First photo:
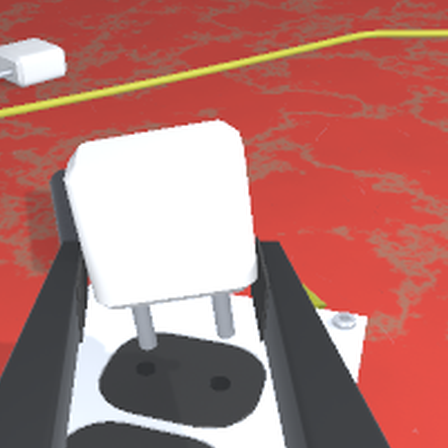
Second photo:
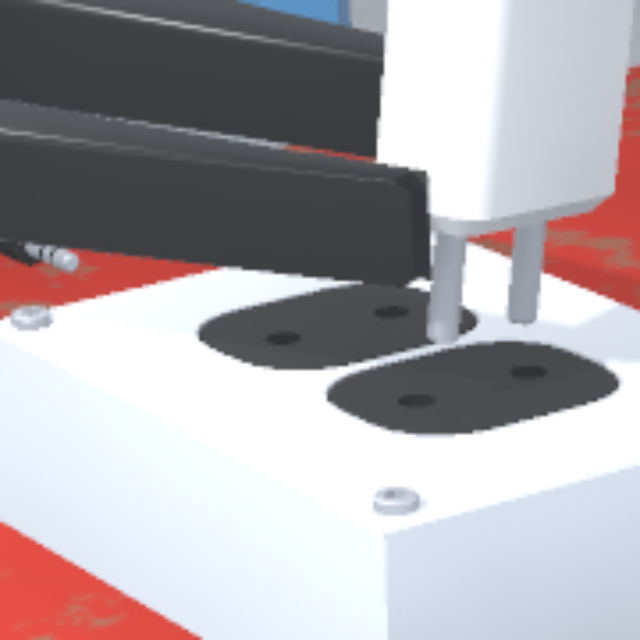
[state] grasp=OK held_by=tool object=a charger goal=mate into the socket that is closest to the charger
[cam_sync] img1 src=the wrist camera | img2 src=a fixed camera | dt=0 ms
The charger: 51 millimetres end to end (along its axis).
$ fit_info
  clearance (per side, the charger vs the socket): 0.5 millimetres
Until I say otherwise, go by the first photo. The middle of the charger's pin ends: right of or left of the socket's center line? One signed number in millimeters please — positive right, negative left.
1.4

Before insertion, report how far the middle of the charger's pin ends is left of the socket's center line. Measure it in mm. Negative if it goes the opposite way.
-1.4

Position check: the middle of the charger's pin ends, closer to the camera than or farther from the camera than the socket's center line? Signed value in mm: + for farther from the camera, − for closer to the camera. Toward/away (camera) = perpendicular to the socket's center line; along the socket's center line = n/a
2.7

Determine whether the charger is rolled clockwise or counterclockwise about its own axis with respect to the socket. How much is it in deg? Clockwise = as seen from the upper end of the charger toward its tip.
19 degrees counterclockwise

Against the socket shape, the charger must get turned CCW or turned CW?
CW

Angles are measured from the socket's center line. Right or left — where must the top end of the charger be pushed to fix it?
It must be pushed to the right.

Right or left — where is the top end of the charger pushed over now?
It is pushed over to the left.

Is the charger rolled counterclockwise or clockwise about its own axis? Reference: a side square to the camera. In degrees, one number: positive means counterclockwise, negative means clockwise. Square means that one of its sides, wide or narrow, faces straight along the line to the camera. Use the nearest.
-4
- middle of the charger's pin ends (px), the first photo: [187, 340]
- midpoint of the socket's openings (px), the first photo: [182, 375]
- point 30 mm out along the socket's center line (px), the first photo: [180, 274]
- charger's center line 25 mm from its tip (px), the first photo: [170, 252]
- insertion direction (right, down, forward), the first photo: [0.04, 0.83, 0.56]
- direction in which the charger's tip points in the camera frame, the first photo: [0.17, 0.83, 0.52]
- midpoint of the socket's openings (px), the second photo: [473, 386]
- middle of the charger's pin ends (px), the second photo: [482, 331]
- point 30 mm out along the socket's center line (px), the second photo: [470, 176]
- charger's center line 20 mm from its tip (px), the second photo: [495, 187]
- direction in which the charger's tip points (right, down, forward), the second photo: [-0.07, 0.92, 0.39]
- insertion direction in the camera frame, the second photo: [0.04, 0.88, 0.47]
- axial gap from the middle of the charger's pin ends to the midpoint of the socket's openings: 8.9 mm
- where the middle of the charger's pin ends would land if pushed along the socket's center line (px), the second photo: [482, 392]
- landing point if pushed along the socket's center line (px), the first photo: [187, 368]

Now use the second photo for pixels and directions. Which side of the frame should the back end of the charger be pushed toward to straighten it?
Left

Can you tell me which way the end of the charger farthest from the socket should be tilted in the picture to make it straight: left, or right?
Left
